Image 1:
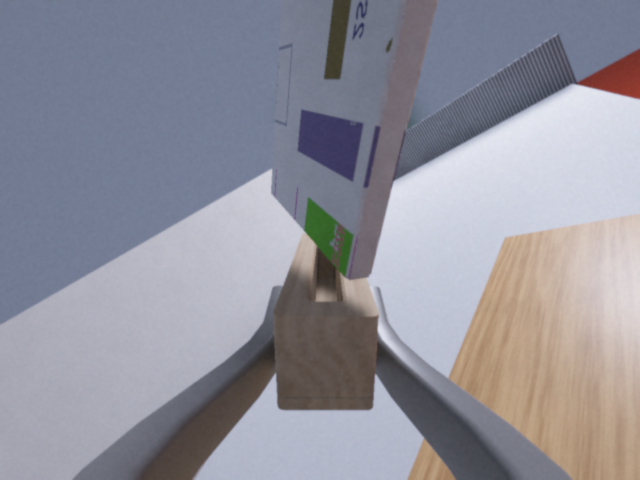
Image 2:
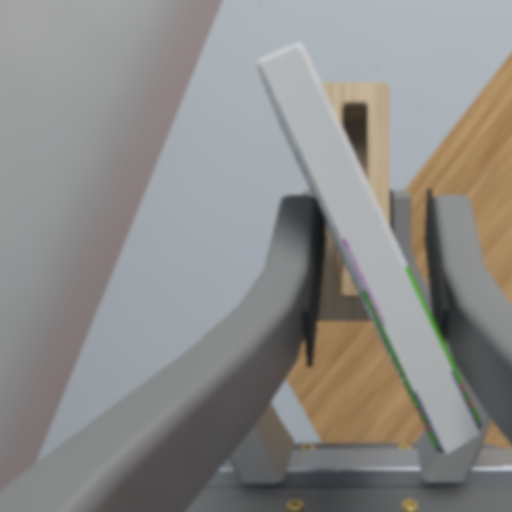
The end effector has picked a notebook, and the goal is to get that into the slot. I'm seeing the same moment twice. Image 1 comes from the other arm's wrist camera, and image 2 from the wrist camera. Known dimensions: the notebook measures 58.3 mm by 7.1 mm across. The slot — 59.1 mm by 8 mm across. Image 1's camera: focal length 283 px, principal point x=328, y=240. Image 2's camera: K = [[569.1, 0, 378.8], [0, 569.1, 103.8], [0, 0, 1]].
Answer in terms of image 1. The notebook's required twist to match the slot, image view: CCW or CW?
CW
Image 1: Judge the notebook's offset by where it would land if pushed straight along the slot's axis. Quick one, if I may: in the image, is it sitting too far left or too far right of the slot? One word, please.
left
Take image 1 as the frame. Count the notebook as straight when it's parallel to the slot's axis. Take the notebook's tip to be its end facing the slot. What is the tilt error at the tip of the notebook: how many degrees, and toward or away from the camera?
11° away from the camera
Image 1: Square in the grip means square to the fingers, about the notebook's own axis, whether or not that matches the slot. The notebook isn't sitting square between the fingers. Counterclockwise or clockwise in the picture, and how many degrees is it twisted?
Counterclockwise, 26°
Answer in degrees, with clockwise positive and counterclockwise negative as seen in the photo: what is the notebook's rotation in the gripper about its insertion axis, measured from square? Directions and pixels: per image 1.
-26°
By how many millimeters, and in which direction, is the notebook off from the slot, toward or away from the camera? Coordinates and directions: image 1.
5.8 mm toward the camera
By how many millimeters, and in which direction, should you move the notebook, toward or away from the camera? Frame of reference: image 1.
5.8 mm away from the camera
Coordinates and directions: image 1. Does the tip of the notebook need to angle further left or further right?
Further right
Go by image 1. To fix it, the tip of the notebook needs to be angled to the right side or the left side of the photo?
It needs to be angled to the right side.
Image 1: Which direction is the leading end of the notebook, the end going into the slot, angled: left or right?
left
